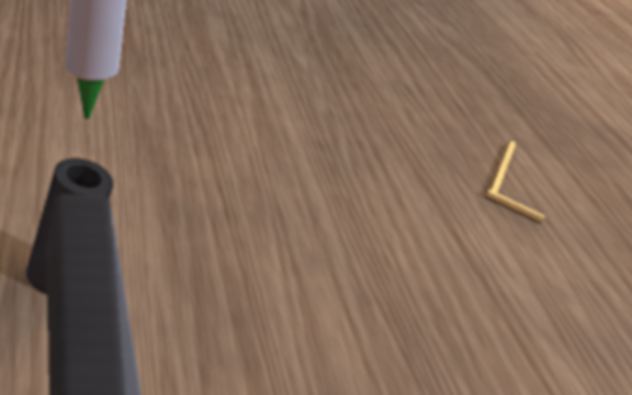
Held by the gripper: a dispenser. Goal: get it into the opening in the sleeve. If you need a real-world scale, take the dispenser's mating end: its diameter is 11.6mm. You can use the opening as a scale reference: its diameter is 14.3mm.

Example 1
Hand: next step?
Tilt the dispenser's tail end 10 degrees right and 2 degrees towards the camera, pivoting on its tip. Move the dispenser 5 mm right and 7 mm away from the camera. Then guide it straight in.
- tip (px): (86, 117)
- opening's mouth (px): (84, 176)
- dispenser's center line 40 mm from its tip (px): (96, 15)
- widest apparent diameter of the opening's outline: 37 px
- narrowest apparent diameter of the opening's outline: 22 px
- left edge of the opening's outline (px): (66, 170)
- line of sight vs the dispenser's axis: 60 degrees
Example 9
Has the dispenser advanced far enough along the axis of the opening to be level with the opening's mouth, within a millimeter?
no
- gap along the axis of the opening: 30 mm
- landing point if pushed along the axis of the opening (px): (67, 182)
